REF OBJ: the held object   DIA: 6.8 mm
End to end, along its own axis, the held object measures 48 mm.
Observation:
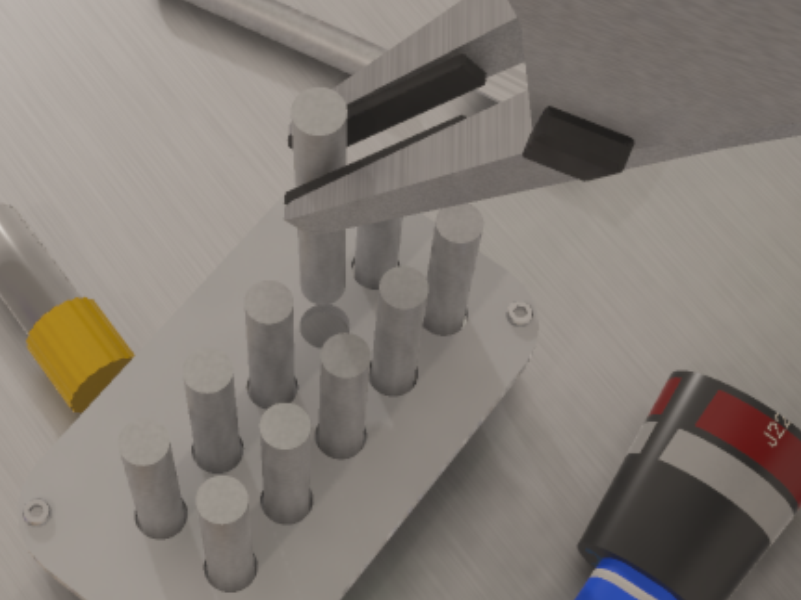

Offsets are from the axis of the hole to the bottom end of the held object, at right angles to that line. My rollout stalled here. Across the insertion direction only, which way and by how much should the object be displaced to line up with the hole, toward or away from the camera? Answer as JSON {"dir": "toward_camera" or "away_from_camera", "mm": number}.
{"dir": "toward_camera", "mm": 1.8}

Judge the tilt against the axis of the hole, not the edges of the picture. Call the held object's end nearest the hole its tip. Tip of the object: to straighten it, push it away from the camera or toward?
Toward

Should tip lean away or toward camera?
toward

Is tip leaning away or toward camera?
away
